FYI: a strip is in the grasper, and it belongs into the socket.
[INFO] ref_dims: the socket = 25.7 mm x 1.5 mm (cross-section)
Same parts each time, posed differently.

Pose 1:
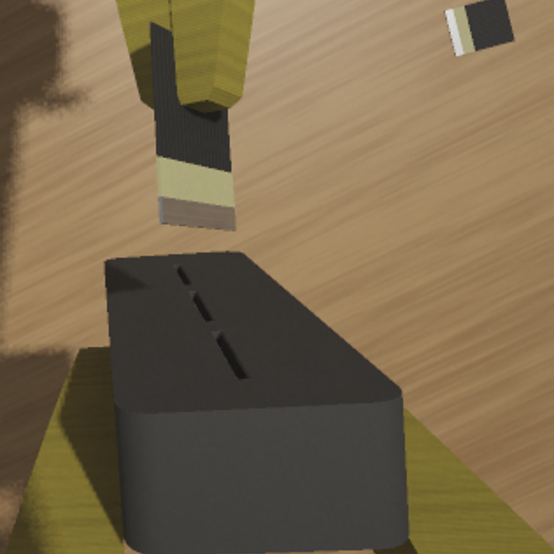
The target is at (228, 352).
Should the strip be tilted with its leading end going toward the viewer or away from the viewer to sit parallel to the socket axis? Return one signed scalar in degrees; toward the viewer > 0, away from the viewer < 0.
-12.3

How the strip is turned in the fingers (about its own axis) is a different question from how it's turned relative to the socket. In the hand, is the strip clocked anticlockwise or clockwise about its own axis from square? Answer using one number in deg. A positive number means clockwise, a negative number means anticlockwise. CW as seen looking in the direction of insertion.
0.0

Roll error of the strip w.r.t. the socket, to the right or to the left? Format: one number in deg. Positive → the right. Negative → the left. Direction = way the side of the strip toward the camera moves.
-34.4

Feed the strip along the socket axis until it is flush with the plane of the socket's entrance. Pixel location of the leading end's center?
(208, 352)

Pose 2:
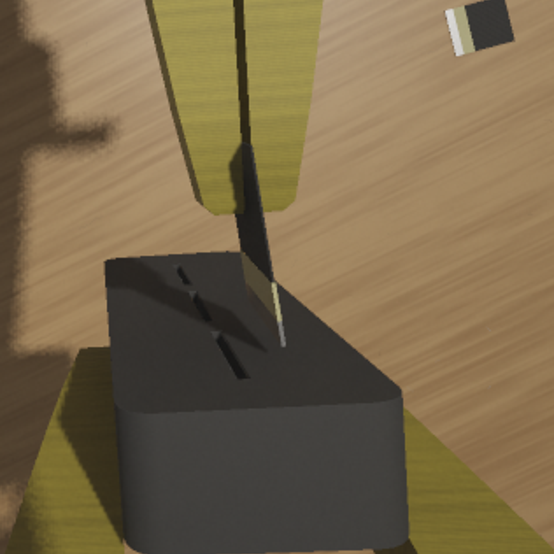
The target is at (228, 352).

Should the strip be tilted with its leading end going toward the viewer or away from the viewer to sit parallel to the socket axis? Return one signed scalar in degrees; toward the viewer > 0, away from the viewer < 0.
4.3

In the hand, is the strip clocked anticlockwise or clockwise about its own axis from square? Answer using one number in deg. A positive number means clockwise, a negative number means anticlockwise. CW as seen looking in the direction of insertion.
-0.2

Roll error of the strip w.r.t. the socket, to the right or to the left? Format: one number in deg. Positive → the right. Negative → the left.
0.0

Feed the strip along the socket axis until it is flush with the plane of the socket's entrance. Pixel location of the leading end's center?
(266, 339)

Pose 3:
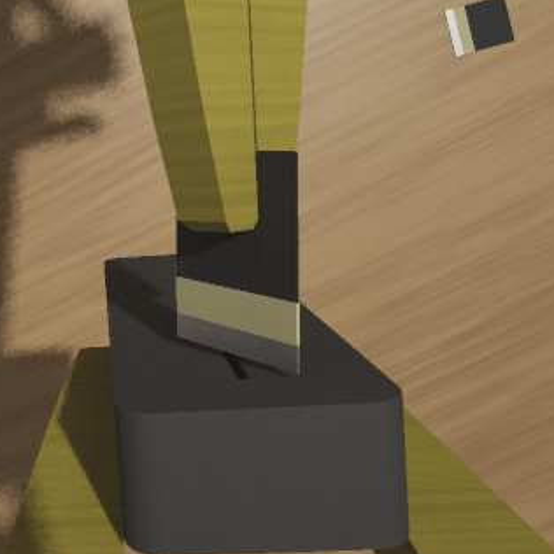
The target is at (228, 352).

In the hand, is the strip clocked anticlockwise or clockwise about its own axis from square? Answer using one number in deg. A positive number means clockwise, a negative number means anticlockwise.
0.0

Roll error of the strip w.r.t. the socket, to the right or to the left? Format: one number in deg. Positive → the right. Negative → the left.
35.4

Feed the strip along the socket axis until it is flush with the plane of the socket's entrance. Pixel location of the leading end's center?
(233, 363)

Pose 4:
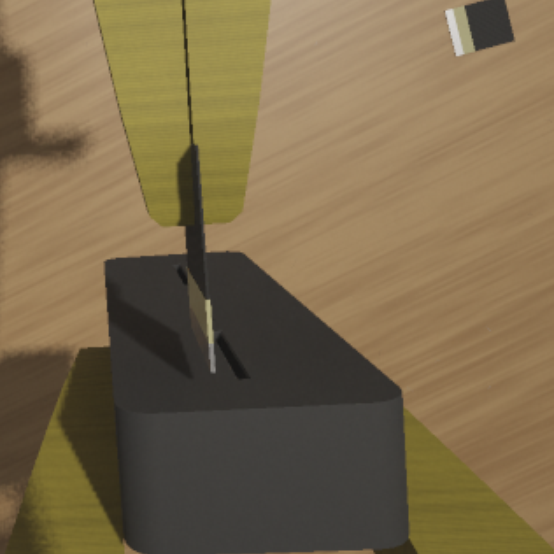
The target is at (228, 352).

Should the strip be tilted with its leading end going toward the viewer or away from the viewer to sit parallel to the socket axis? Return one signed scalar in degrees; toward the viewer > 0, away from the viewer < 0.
-0.3

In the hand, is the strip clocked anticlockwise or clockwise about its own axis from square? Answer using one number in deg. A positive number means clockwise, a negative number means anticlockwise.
0.0

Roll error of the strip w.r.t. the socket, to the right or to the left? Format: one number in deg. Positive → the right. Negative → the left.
-0.9

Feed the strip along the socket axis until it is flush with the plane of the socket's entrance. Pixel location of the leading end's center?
(203, 367)

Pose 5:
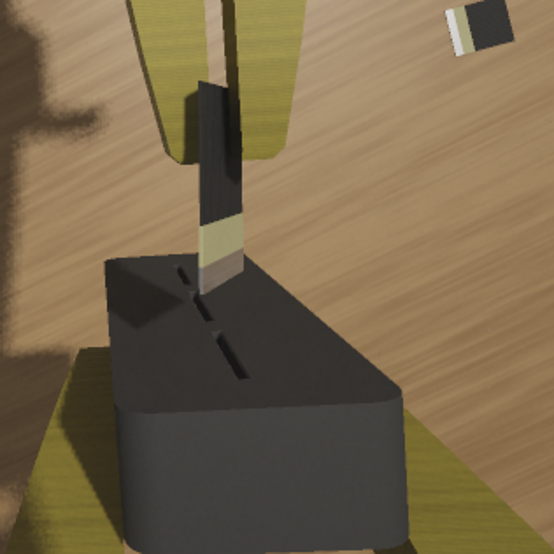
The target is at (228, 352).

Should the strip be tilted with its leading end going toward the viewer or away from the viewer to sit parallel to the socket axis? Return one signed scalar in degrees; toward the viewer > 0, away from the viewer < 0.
-2.3

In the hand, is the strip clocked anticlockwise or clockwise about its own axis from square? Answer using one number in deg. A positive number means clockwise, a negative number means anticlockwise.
23.6

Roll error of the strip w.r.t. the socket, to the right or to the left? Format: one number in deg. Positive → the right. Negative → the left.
-23.6

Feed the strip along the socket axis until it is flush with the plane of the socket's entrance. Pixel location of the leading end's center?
(227, 352)

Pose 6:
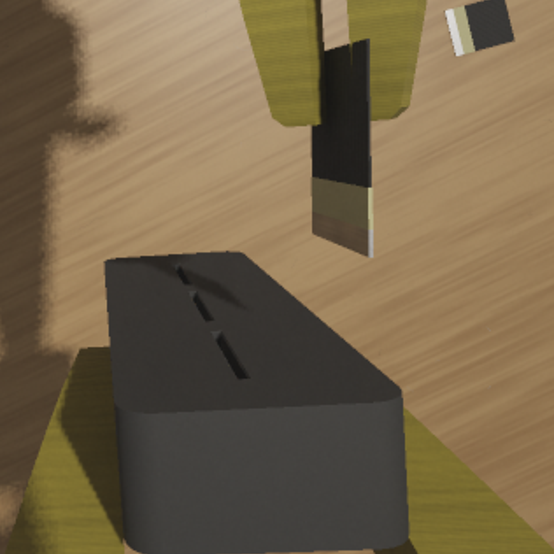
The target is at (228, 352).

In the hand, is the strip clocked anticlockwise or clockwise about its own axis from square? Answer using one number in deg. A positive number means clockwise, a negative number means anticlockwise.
-30.7

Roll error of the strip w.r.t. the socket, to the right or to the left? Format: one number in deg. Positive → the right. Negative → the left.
2.7

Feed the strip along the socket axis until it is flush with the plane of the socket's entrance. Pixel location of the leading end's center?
(345, 344)
